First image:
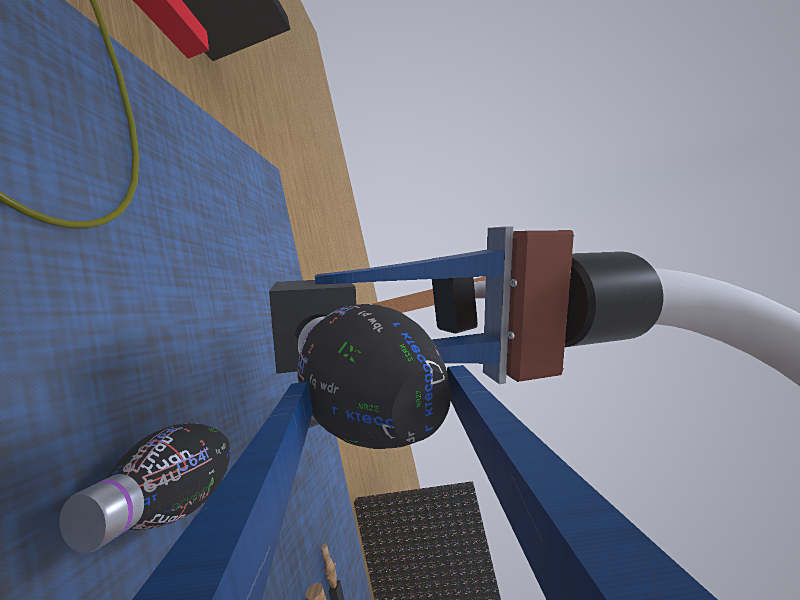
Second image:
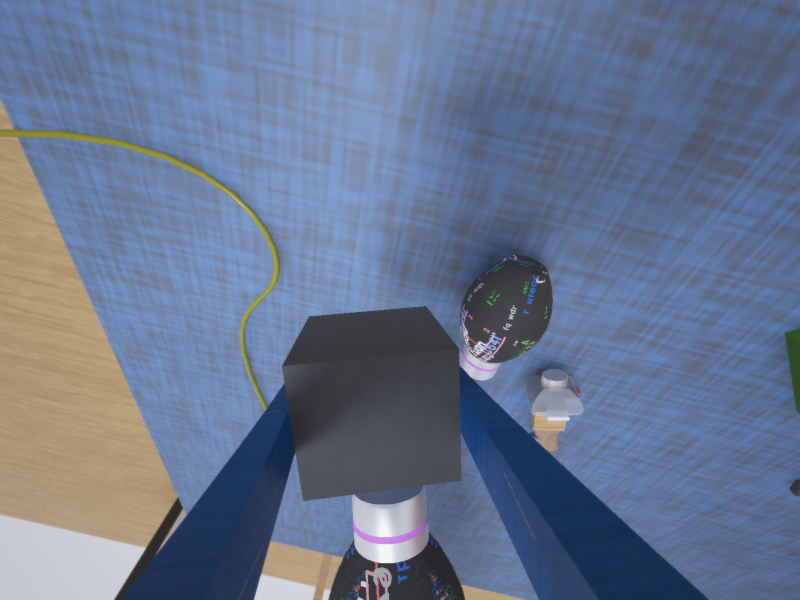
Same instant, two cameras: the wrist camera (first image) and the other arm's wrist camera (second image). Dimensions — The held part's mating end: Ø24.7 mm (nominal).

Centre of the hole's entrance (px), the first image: (319,337)
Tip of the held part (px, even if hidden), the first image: (322,341)
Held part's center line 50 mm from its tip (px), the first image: (374,374)
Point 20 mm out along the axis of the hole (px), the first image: (320,350)
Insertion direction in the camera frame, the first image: [-0.24, -0.18, 0.95]
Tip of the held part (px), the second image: (388,485)
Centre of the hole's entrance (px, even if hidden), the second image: (392,441)
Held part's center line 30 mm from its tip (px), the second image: (394,580)
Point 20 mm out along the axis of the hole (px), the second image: (396,491)
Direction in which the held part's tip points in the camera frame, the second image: [-0.07, -0.99, 0.08]
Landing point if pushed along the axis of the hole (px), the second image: (385,445)
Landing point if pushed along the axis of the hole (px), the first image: (321,332)

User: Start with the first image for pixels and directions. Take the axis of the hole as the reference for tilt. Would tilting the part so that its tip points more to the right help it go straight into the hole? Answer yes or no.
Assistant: yes

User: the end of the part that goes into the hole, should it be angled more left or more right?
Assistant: right

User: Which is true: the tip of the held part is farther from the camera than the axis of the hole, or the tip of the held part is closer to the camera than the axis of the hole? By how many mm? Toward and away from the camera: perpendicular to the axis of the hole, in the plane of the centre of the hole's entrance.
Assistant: Closer, 2.6 mm

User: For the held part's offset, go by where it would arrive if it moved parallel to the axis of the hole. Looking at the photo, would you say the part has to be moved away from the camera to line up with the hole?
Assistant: Yes

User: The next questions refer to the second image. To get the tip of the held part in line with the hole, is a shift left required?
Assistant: No

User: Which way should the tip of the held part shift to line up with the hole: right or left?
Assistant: Right
